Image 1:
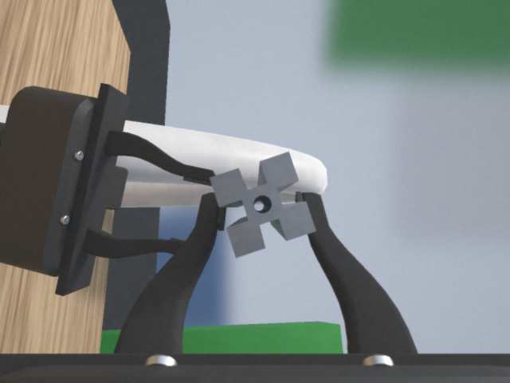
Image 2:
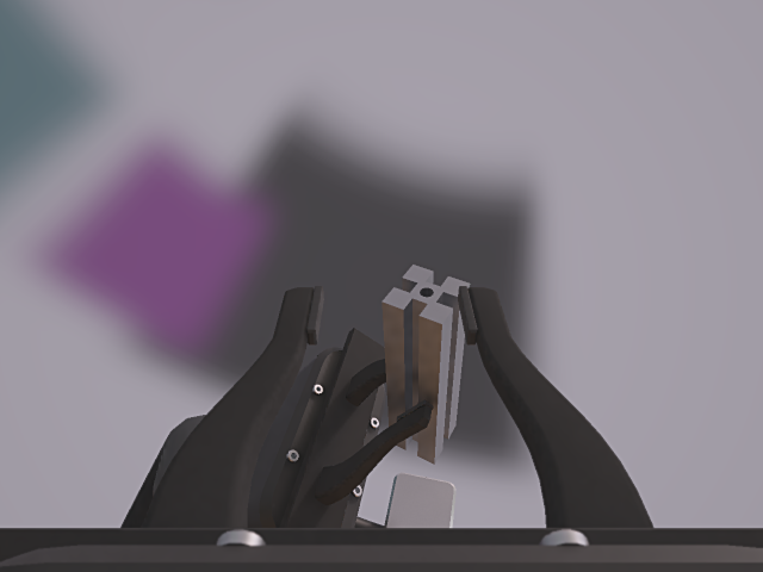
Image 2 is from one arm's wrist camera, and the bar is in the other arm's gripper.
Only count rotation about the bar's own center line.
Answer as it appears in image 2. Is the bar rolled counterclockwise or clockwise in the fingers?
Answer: Clockwise
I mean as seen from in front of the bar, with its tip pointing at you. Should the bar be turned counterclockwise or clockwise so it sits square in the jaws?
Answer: Counterclockwise
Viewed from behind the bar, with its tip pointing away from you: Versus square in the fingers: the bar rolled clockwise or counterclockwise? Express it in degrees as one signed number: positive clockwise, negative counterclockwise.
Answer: -18.4
